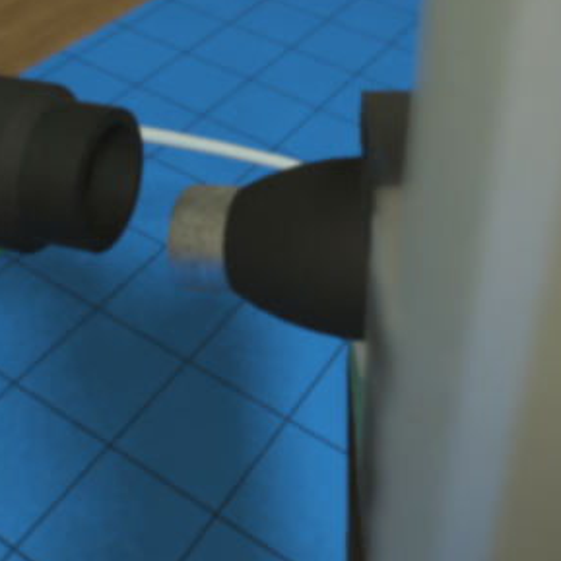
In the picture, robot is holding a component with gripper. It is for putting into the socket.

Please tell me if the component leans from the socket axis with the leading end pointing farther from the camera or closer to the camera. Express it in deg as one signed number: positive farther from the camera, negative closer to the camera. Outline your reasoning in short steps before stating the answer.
Leading end at (189, 236)
10 mm back along its center line: (279, 242)
If it were straight, that would be at (280, 253)
The difference has a component of 1.9 px closer to the camera
At about 2.34 px/mm, that's 1.9 / 2.34 = 0.8 mm
Its rear end leans asin(0.8 / 10) = 5° that way, so its leading end points farther from the camera
Final answer: 5
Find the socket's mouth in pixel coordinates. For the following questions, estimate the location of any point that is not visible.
(111, 180)
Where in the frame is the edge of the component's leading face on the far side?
(208, 238)
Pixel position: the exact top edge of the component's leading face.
(193, 186)
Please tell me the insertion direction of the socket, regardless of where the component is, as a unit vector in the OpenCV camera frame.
[-0.96, -0.15, 0.25]
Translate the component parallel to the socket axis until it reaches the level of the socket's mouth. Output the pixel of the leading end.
(105, 220)
